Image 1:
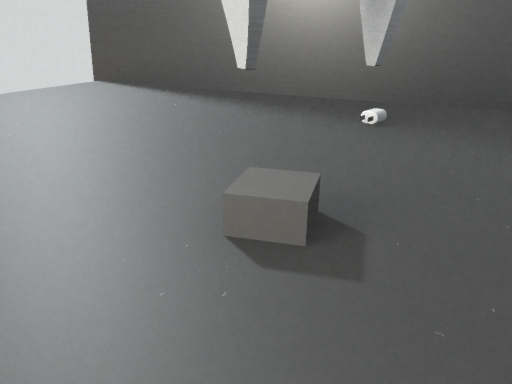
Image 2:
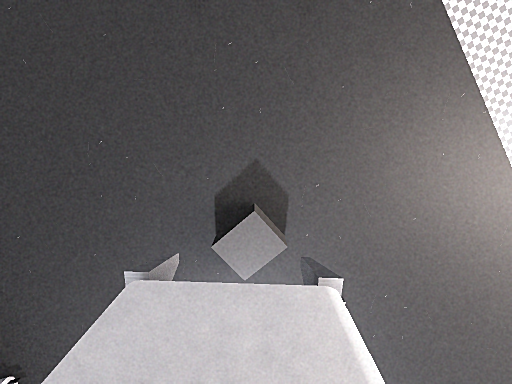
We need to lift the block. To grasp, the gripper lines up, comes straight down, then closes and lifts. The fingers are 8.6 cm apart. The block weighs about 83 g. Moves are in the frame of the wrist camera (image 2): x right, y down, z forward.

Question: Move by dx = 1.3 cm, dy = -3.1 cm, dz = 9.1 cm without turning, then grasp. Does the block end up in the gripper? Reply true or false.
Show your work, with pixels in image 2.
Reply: Open fingertips: (217, 205) and (296, 208)
Their height above the table: 0.9 cm
Way in: clear.
The fingers overlap it by 1.9 cm from their tips.
They meet a corner or a slope.
That's too steep for friction to hold.
Answer: false

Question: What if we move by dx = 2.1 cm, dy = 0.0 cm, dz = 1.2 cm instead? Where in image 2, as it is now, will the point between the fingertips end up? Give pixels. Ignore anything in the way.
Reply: (268, 254)

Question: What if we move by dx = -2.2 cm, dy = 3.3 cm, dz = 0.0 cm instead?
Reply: (209, 305)

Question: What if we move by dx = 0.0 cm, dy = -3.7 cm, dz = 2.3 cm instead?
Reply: (241, 205)

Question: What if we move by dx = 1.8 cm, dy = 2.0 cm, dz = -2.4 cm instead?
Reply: (266, 303)
